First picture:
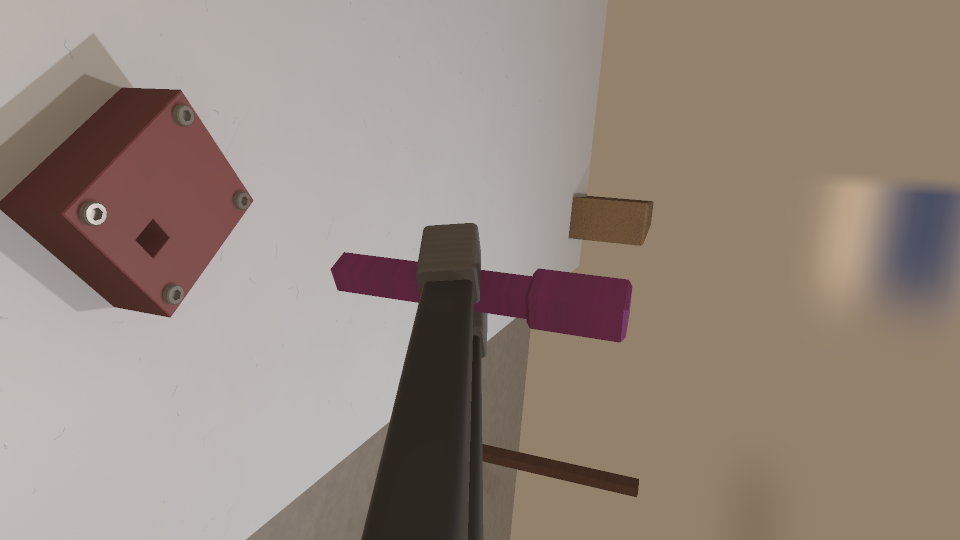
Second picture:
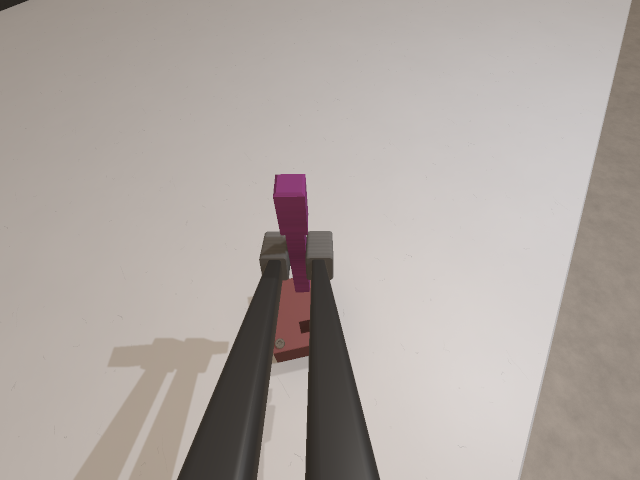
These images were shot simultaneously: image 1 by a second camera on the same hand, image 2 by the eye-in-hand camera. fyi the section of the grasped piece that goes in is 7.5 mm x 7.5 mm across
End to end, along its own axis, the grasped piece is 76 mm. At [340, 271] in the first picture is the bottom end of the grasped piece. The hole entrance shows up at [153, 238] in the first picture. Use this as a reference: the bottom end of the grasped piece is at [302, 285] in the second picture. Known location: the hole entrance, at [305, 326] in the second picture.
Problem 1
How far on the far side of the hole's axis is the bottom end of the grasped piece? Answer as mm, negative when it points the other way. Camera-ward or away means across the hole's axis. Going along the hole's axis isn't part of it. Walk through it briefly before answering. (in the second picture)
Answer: The second picture: tip at [302, 285], hole at [305, 326]
The first picture: tip at [340, 271], hole at [153, 238]
Let g be the gap along the axis, d the offset away from the second picture's camera, and s the offset to the right in the second picture
s ≈ 1.5 mm
In the second picture it looks 20.7 mm out along the axis: 0.34 g + 0.94 d - 0.01 s = 20.7
In the first picture it looks 44.5 mm out along the axis: 0.68 g + 0.46 d + 0.57 s = 44.5
Solving: g = 65.2 mm, d = -1.6 mm
Answer: -1.6

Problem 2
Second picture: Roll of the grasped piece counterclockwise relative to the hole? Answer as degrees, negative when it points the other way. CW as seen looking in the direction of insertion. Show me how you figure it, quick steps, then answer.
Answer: Across its tip, its midline runs from [295, 285] to [309, 285]
Matched to the hole, that would run from [295, 287] to [309, 284]
So it's rolled about 13° clockwise
Answer: -13

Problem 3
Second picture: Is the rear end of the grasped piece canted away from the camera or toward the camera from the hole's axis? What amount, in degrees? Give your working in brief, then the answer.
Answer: Tip at [302, 285]
50 mm back along its center line: [295, 229]
If it were straight, that would be at [295, 229]
The difference has a component of 0.0 px toward the camera
At about 2.01 px/mm, that's 0.0 / 2.01 = 0.0 mm
Its rear end leans asin(0.0 / 50) = 0° that way
Answer: 0°
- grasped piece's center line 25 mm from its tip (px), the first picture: [425, 283]
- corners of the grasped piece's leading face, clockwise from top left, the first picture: [343, 252], [350, 273], [337, 290], [330, 269]
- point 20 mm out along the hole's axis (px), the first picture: [206, 245]
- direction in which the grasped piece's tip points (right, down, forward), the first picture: [-0.95, -0.12, 0.29]
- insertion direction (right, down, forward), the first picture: [-0.95, -0.12, 0.29]
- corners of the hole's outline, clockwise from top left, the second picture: [298, 321], [310, 319], [313, 330], [301, 333]
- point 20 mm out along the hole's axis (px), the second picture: [304, 315]
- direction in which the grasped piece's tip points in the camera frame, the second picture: [0.03, 0.56, 0.83]
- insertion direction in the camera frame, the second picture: [0.03, 0.56, 0.83]
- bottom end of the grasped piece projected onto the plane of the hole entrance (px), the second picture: [308, 327]
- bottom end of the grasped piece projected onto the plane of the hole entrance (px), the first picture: [153, 245]
